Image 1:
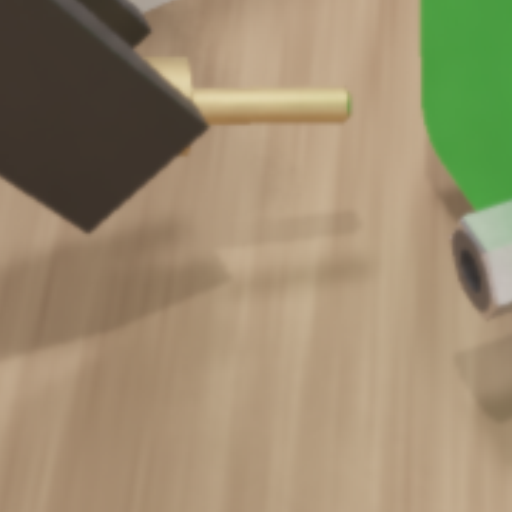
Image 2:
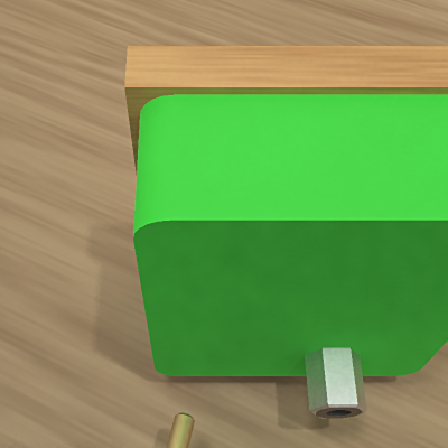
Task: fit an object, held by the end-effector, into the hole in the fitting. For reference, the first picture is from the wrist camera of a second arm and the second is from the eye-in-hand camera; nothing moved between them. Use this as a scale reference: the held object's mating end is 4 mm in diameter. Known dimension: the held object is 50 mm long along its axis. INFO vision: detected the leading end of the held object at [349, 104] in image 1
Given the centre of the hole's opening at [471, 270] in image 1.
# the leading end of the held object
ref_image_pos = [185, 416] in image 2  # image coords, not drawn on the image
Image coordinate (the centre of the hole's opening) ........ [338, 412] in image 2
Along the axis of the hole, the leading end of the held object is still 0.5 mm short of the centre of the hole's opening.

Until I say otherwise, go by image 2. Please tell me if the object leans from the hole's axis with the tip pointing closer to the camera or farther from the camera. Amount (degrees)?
farther, 11°

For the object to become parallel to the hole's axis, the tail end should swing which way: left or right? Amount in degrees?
right, 13°
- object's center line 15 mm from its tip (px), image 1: [213, 106]
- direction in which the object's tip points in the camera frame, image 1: [0.98, -0.03, 0.18]
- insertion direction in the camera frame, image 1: [0.92, -0.31, 0.23]
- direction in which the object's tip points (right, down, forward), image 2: [0.24, -0.72, 0.65]
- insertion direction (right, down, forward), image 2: [0.00, -0.84, 0.54]
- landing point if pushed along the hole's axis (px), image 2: [185, 413]
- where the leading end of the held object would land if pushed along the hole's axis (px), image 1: [353, 103]
